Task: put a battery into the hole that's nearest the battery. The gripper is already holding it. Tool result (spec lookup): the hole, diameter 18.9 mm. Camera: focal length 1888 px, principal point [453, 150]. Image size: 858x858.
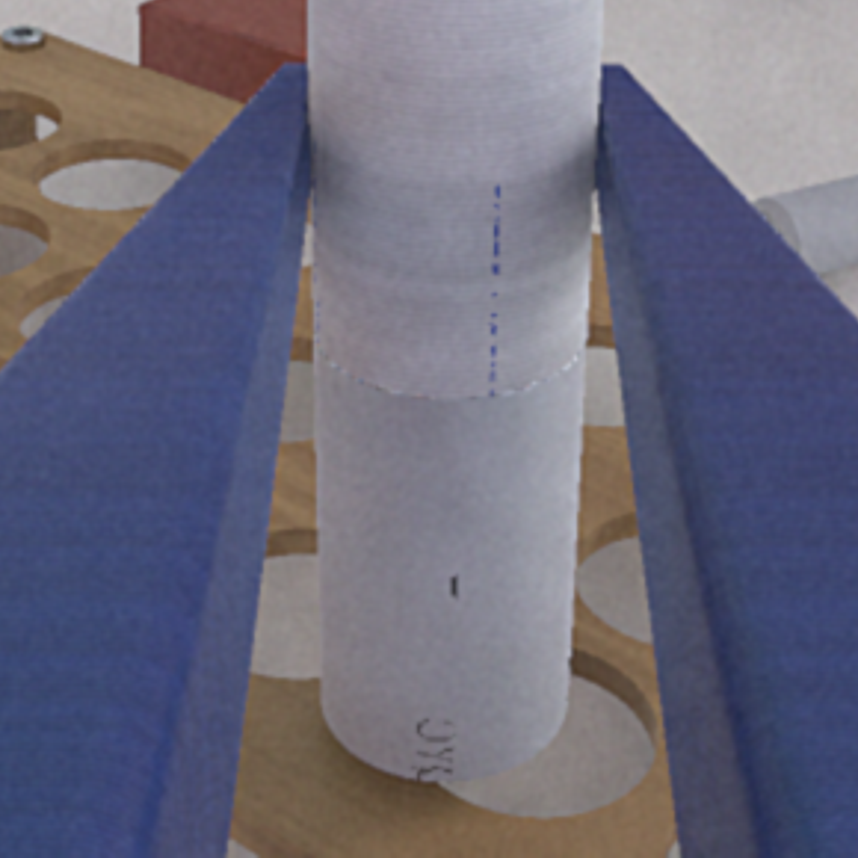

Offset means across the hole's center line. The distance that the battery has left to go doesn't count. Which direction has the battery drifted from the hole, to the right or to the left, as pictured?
It has drifted to the left.
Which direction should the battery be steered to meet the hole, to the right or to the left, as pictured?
It should be steered to the right.
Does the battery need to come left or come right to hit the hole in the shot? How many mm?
Right, 6.6 mm
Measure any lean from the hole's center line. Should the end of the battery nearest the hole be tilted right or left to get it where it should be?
left
